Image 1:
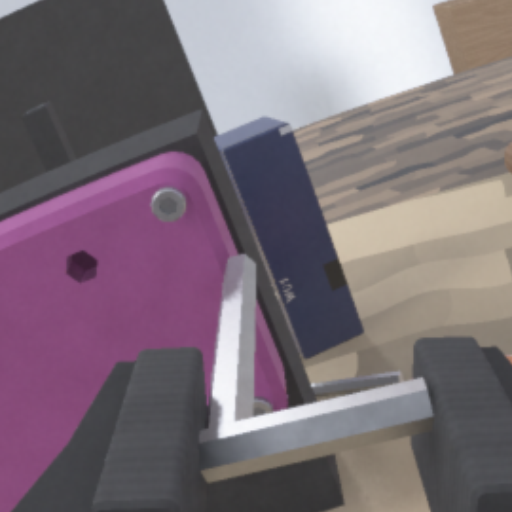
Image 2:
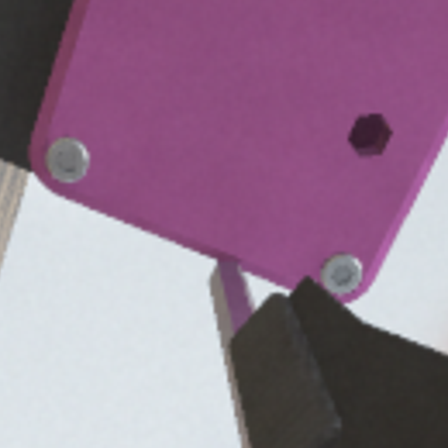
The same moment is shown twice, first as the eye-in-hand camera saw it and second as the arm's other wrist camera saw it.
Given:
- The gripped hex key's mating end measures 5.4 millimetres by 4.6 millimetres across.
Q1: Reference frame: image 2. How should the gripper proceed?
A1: Tilt the gripped hex key's rear end 2.1° left, pivoting on its leading end. Turn it 5.4° counterclockwise, as seen from its rear end. Shift the gripped hex key 18.1 mm right and 18.7 mm up in the image. Then push it straight in.
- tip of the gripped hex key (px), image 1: [240, 268]
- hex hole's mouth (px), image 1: [81, 266]
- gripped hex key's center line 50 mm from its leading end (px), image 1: [230, 409]
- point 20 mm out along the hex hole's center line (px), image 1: [59, 313]
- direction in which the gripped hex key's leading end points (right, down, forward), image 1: [-0.02, -0.48, 0.87]
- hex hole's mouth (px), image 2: [370, 135]
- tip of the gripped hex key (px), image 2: [227, 278]
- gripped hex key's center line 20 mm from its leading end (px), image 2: [238, 322]
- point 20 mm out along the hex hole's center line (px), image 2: [398, 163]
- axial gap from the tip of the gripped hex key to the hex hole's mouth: 0.2 mm
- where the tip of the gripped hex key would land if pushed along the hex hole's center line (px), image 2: [226, 277]
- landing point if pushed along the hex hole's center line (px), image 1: [240, 267]

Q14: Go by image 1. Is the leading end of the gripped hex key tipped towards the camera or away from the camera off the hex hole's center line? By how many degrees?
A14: away, 0.8°

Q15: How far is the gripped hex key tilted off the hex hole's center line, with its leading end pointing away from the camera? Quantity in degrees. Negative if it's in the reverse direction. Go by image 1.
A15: 0.8

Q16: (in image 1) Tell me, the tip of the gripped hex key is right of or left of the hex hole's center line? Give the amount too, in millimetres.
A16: right, 25.3 mm

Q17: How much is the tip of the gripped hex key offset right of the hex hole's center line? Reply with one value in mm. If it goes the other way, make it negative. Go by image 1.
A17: 25.3
